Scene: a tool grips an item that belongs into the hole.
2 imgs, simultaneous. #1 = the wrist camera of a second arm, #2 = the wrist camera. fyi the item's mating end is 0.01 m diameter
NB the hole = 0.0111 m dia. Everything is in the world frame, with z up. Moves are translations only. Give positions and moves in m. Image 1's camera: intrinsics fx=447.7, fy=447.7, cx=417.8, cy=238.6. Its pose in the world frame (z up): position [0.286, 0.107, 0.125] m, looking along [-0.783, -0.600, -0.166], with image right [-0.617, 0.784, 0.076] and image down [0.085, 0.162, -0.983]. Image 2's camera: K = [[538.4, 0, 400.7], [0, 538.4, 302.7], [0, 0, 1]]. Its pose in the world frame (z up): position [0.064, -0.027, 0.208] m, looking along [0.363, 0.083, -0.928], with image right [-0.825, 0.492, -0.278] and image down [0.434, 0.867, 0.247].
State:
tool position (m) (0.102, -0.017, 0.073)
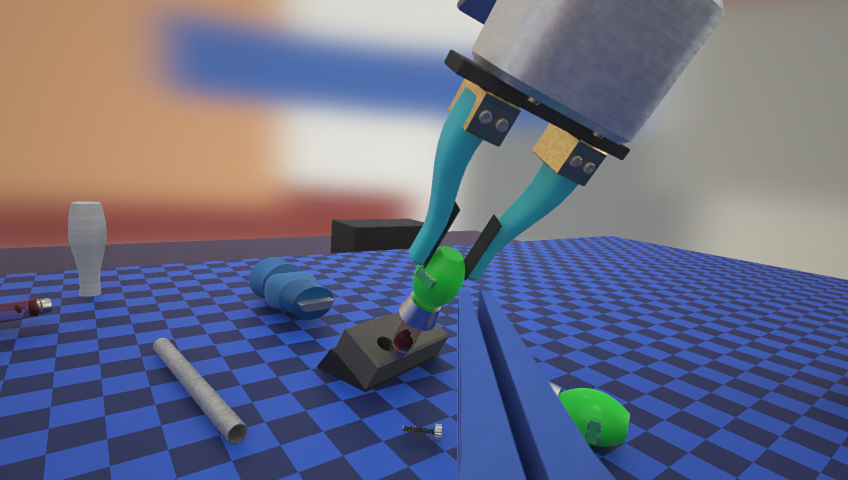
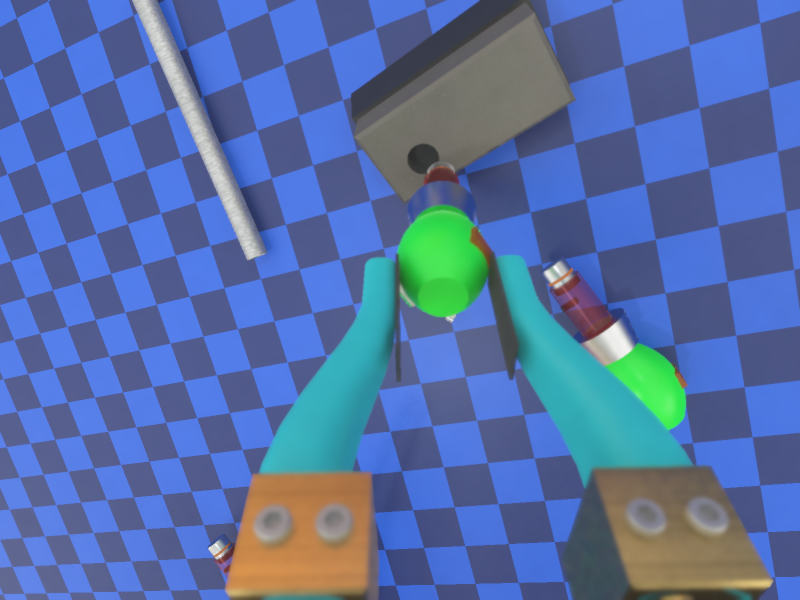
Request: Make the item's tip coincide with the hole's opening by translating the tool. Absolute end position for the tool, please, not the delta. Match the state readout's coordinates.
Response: (0.104, -0.024, 0.076)
